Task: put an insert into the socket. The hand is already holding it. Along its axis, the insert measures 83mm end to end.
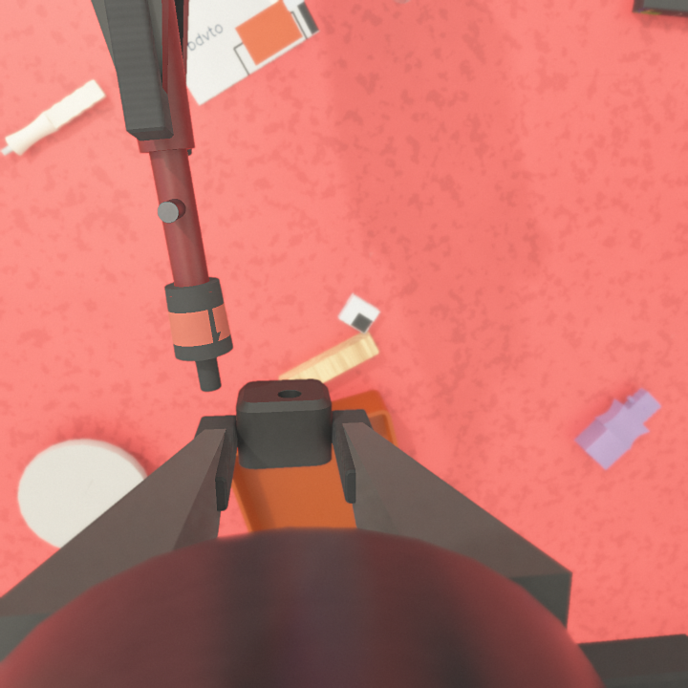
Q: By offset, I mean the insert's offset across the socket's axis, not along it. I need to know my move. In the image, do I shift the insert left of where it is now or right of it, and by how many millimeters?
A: Right of it, 19.0 mm

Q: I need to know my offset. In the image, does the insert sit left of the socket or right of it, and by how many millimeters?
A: Left of it, 19.0 mm

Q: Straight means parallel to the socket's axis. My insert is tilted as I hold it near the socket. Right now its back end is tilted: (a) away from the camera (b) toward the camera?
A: b

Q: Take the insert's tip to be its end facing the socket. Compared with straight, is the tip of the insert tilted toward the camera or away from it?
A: The tip is tilted 2° away from the camera.

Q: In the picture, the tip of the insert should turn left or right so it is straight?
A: left

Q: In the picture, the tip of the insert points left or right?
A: right

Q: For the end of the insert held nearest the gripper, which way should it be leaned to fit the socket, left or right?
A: right
